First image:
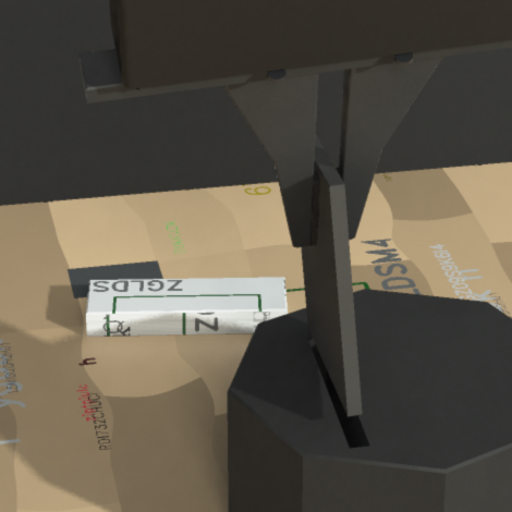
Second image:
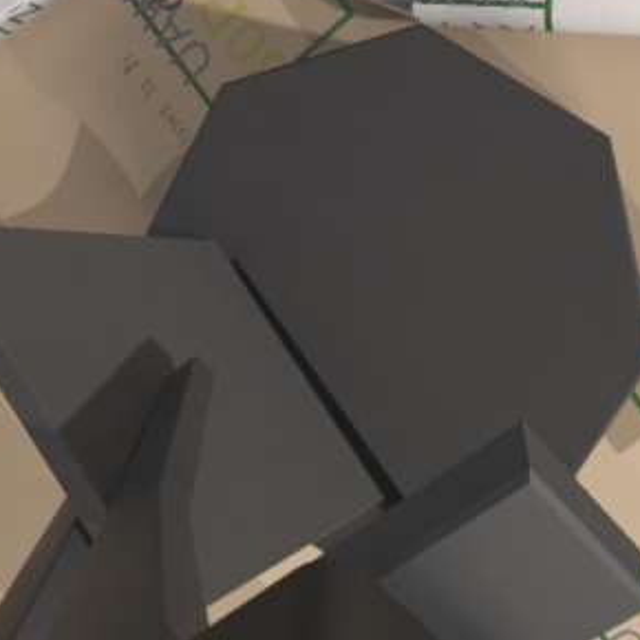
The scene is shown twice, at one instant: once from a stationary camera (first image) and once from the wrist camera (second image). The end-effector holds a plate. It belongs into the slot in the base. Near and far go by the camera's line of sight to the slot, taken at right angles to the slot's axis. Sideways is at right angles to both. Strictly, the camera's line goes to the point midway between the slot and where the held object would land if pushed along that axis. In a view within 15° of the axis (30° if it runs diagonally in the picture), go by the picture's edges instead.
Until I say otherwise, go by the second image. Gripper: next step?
Tilt the plate's back end 4° toward the bottom of the picture and 5° to the near side, pivoting on its leading end. Move the plate 5.5 mm toward the bottom of the picture and 1.3 mm to the near side. Then push it straight in.
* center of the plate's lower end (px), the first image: [333, 369]
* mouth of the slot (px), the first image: [337, 389]
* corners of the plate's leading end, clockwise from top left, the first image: [307, 327], [321, 325], [362, 414], [347, 417]
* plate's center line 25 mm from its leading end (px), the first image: [327, 295]
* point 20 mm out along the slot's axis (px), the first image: [338, 333]
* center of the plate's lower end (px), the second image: [291, 373]
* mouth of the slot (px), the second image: [313, 393]
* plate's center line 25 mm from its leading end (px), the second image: [227, 387]
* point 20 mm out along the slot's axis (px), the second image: [278, 409]
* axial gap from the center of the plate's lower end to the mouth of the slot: 3.9 mm
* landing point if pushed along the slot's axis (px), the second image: [297, 371]
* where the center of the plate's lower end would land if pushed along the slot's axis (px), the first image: [333, 379]
